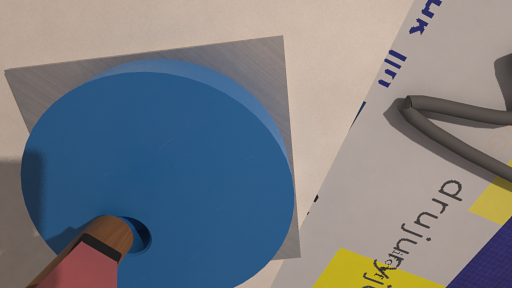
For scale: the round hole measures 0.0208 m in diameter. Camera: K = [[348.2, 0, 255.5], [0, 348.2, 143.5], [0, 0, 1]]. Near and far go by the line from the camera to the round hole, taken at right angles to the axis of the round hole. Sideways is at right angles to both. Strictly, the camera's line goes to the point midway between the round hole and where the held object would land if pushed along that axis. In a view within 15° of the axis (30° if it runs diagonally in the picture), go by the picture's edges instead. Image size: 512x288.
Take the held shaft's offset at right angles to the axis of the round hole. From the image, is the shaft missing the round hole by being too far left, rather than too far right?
Yes
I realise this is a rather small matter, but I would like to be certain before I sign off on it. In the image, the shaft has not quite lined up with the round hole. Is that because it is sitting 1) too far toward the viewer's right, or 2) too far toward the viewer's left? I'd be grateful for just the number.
2
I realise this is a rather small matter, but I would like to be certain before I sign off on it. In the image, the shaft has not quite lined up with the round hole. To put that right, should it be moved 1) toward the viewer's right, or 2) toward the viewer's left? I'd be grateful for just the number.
1
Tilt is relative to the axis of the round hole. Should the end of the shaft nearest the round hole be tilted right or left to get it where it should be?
left
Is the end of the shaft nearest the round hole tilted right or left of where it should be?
right
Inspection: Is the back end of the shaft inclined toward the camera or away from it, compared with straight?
The back end is inclined 5° toward the camera.
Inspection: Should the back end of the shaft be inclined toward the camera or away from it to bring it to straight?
The back end should be inclined 5° away from the camera.
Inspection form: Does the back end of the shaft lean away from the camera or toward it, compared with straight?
The back end leans 5° toward the camera.
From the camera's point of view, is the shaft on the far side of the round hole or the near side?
The near side
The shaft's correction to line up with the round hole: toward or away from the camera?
Away
